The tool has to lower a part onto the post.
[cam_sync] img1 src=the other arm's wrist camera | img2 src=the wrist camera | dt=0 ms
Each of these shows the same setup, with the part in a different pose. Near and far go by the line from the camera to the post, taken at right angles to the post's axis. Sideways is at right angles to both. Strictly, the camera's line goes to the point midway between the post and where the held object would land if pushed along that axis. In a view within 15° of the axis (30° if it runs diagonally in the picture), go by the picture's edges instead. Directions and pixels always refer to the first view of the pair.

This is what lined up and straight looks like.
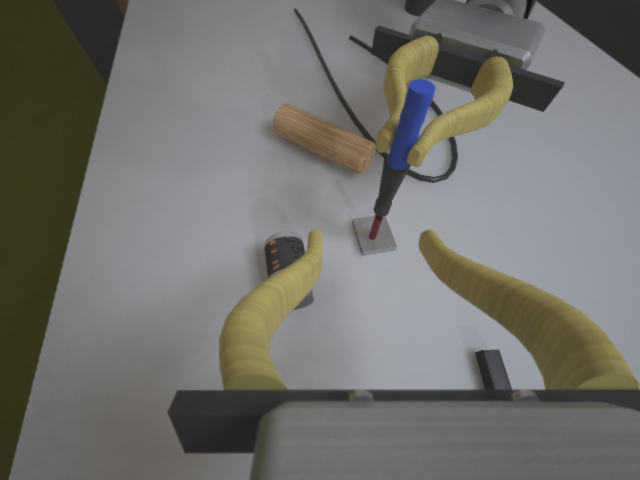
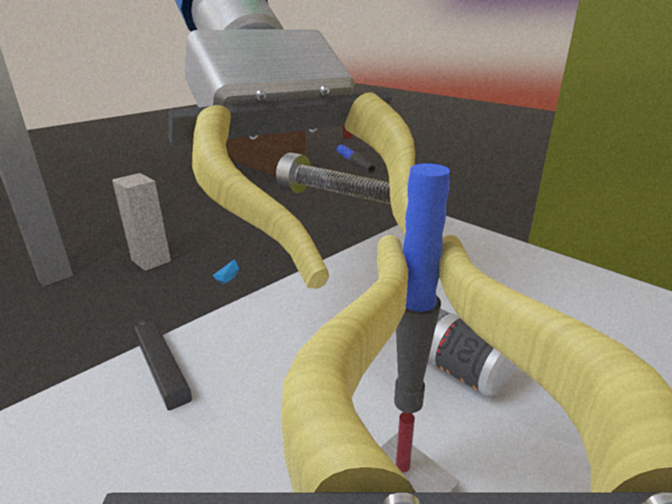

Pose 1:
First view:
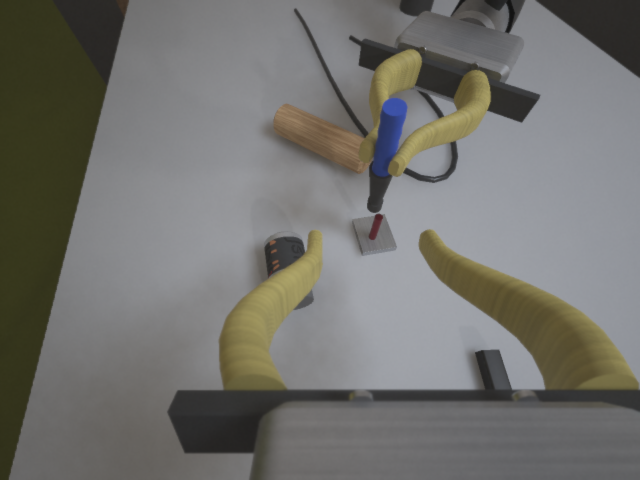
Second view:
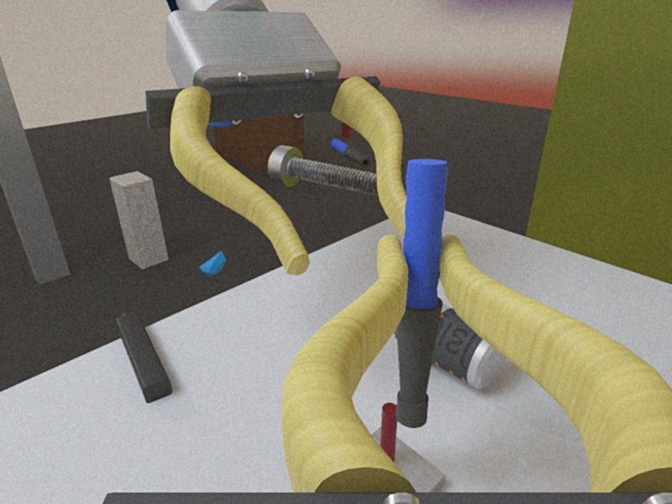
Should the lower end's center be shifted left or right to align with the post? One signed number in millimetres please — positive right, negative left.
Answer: 5.4
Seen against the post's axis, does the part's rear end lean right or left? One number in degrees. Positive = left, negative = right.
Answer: 2.2
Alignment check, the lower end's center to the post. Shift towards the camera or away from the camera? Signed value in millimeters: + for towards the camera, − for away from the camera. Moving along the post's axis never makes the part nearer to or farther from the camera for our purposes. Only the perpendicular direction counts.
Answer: 6.8
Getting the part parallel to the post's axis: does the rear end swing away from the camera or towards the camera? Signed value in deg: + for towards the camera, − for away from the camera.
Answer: -8.6
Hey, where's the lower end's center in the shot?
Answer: x=374, y=206
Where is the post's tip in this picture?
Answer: x=379, y=217
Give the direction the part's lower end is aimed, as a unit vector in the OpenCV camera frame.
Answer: [0.07, 0.39, 0.92]

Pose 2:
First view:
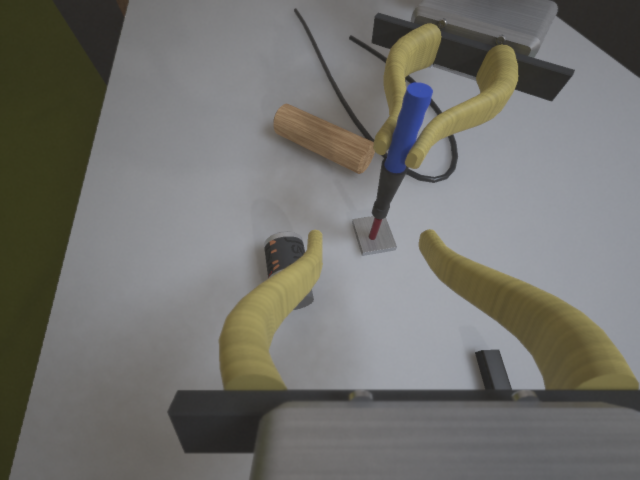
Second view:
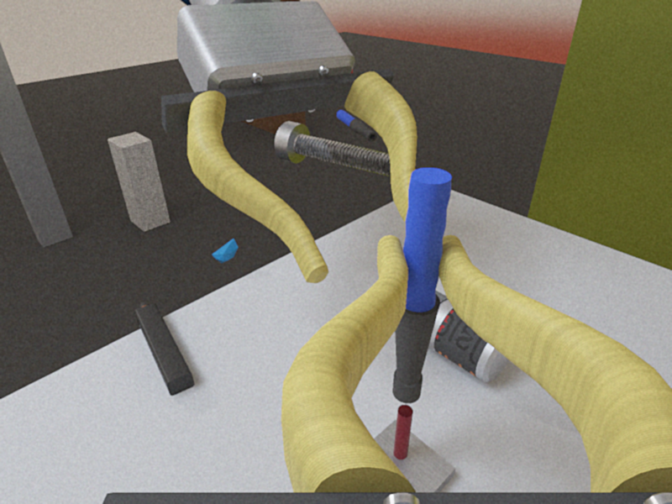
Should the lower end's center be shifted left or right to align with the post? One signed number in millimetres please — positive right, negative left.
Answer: 0.6
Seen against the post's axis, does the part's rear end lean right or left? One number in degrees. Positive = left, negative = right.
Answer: 0.0
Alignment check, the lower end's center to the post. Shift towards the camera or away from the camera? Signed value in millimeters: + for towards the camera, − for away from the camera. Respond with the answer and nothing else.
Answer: -2.4
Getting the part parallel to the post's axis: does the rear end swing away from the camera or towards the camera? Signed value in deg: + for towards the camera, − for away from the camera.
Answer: 0.0
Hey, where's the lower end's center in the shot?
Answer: x=379, y=213
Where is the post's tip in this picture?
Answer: x=379, y=217
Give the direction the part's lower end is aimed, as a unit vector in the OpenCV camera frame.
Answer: [-0.02, 0.51, 0.86]

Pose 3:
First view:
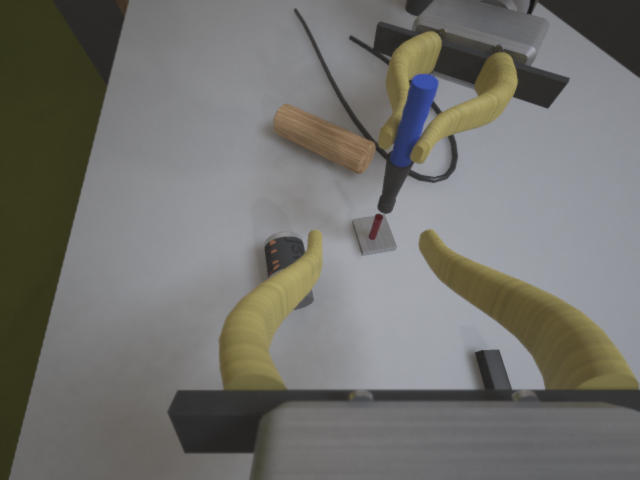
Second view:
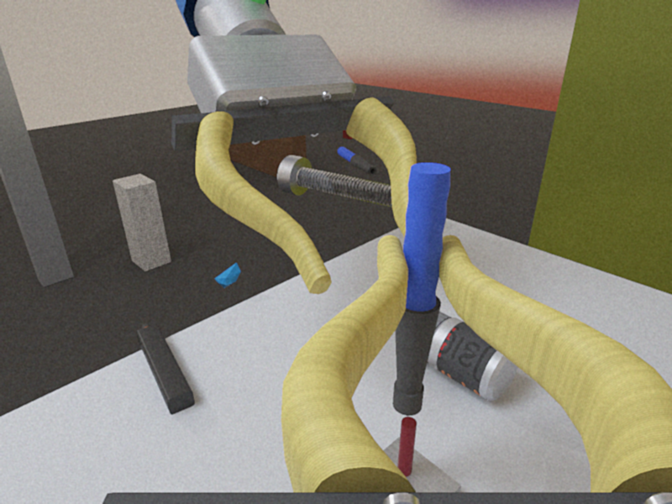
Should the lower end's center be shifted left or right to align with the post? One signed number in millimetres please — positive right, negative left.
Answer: -1.8
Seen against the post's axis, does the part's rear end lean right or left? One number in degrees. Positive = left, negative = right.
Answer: 0.9
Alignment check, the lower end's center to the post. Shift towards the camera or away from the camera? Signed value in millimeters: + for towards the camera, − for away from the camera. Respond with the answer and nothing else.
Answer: 1.1
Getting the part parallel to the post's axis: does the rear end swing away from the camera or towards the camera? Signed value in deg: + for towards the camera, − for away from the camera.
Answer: -1.3
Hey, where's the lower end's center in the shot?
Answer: x=385, y=207
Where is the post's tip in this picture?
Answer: x=379, y=217
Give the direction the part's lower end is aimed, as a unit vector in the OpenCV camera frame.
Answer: [0.01, 0.50, 0.87]

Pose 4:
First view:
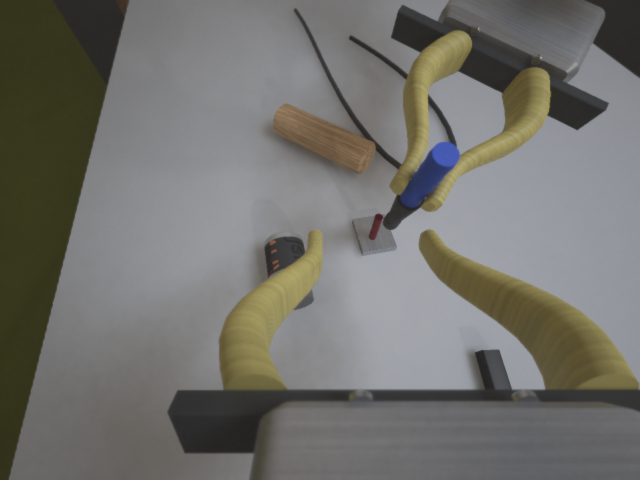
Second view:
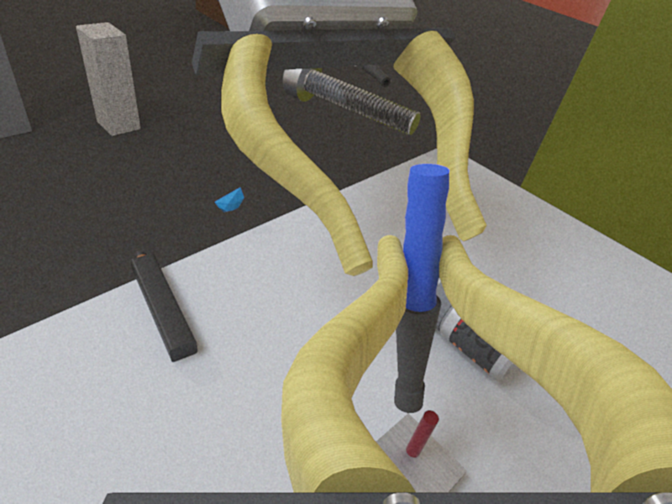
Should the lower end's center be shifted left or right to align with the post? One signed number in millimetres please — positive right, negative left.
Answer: -8.6
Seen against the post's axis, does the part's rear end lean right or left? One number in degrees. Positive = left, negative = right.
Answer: -5.9
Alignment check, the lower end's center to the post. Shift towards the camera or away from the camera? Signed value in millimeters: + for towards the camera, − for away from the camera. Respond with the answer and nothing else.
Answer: -4.3
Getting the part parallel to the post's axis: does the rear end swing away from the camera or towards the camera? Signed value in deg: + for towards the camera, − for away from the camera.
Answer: -15.3
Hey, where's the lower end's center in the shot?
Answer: x=390, y=222
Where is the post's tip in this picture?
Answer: x=379, y=217
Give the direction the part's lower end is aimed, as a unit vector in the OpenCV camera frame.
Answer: [-0.01, 0.25, 0.97]

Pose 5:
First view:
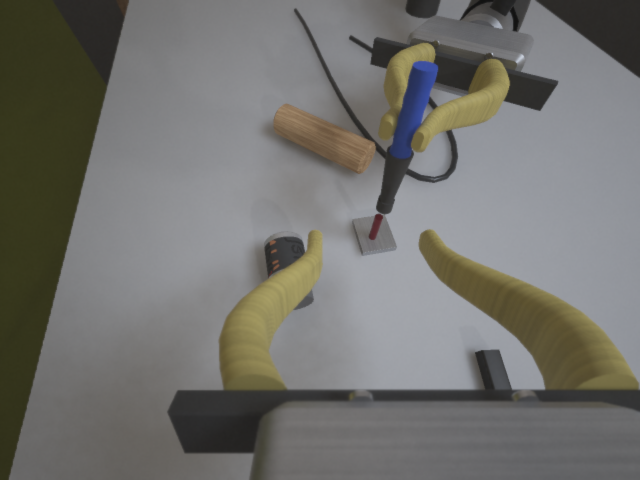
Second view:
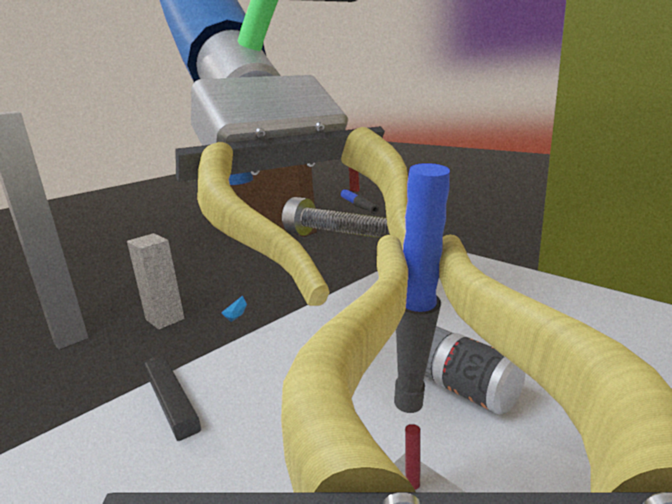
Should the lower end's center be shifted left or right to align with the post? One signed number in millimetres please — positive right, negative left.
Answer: -1.2
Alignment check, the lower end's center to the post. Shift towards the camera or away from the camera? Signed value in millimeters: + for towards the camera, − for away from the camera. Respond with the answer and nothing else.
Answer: -1.1
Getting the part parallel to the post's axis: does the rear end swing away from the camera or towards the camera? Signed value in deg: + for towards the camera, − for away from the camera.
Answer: 7.1
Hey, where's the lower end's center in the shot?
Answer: x=383, y=208
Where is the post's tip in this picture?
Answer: x=379, y=217
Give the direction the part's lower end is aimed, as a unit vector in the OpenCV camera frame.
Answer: [-0.03, 0.61, 0.79]
